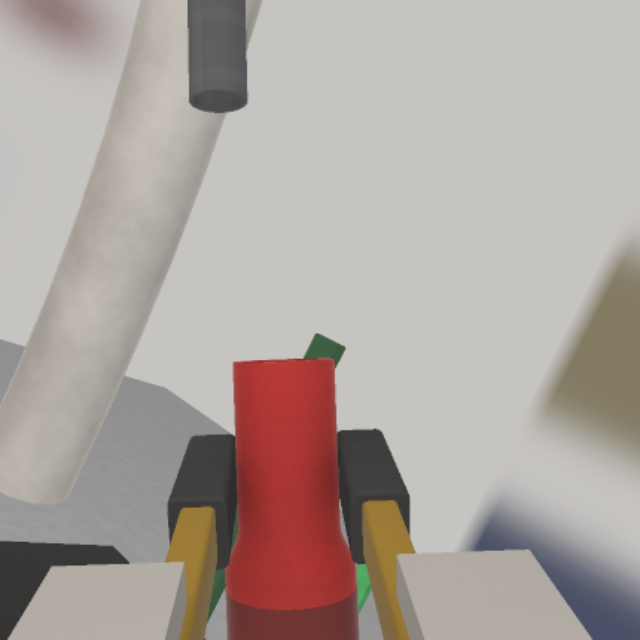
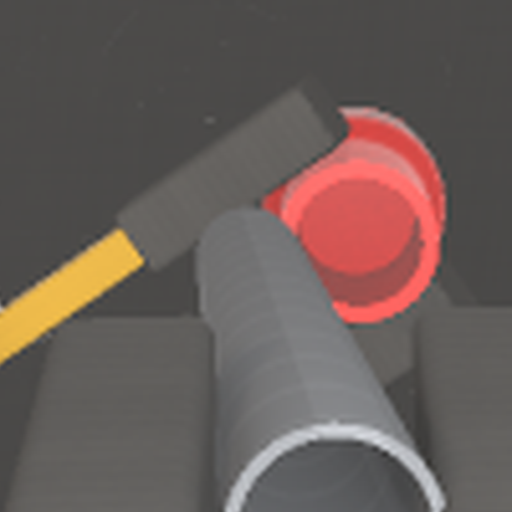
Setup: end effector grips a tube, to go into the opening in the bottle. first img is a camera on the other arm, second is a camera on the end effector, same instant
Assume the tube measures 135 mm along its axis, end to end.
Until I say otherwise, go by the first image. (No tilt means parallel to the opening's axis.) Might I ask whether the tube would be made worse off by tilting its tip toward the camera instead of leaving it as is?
Yes
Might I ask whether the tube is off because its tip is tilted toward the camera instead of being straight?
Yes
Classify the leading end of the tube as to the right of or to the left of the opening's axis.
left
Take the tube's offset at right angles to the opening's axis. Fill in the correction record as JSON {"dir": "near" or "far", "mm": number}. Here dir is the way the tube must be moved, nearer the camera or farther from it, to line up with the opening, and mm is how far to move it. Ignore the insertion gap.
{"dir": "far", "mm": 6.9}
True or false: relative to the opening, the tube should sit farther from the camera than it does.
True
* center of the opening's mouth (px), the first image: (283, 360)
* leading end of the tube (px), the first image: (218, 101)
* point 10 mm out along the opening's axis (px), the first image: (281, 307)
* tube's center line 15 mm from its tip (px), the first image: (216, 21)
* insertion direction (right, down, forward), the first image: [0.04, 1.00, -0.02]
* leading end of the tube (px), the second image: (248, 259)
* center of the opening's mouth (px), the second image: (358, 242)
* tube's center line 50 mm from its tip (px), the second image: (267, 318)
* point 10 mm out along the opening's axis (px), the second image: (360, 252)
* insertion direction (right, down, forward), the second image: [0.01, -0.02, 1.00]
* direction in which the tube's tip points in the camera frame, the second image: [-0.05, 0.01, 1.00]
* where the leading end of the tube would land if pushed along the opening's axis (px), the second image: (260, 209)
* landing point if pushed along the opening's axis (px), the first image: (227, 363)
